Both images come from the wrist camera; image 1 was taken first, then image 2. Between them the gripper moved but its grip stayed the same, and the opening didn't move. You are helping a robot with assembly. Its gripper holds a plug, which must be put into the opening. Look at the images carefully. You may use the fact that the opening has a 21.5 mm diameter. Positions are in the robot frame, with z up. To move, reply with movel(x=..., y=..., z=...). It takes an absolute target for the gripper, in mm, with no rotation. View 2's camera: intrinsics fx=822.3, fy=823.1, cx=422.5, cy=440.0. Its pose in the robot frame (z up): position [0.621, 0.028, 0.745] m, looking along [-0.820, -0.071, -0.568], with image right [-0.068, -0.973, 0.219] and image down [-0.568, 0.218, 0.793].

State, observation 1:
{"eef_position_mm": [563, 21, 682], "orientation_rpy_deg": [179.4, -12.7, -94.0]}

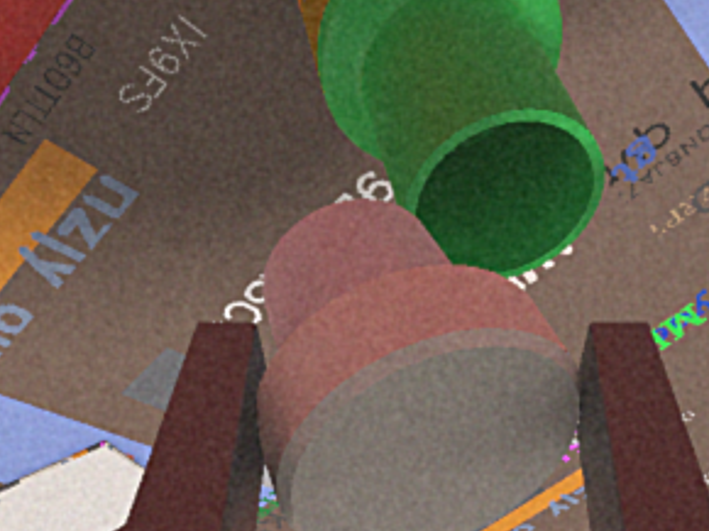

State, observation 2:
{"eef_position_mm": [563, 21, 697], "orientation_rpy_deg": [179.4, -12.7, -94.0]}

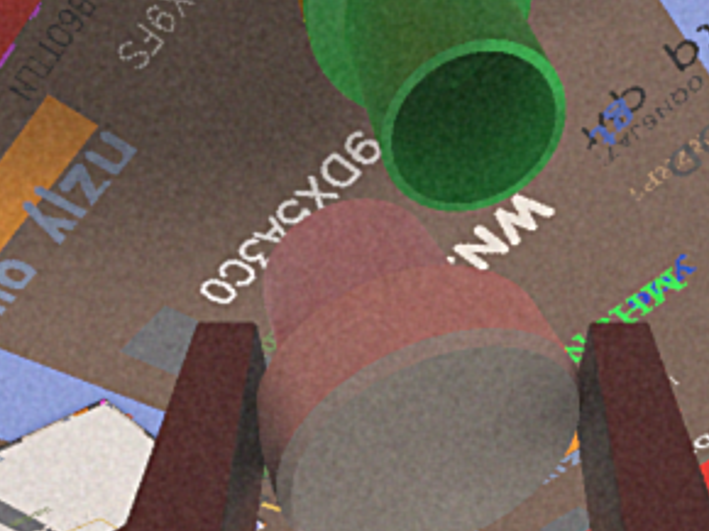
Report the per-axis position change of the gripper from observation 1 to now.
[0, 0, 15]
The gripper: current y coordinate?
21
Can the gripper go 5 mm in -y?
movel(x=563, y=16, z=697)
